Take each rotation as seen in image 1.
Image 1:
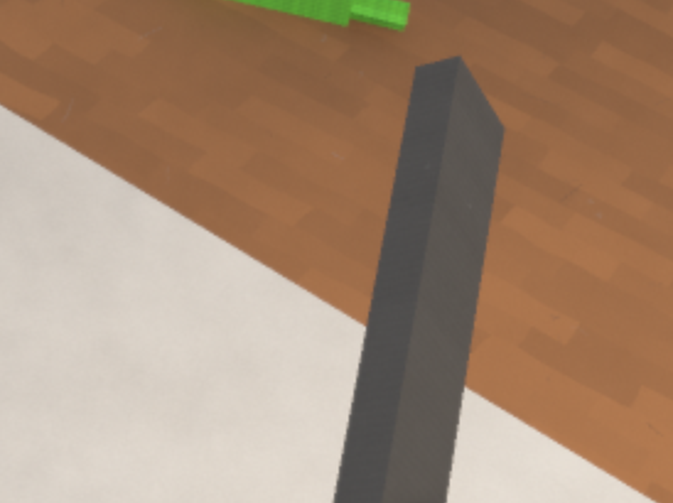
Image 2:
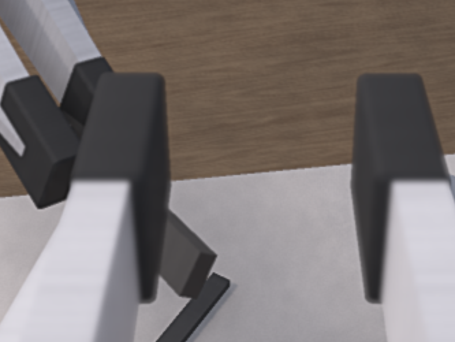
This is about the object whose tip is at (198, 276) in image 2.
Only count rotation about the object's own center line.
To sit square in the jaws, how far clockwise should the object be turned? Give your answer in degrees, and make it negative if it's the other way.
+29
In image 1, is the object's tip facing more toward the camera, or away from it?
Away
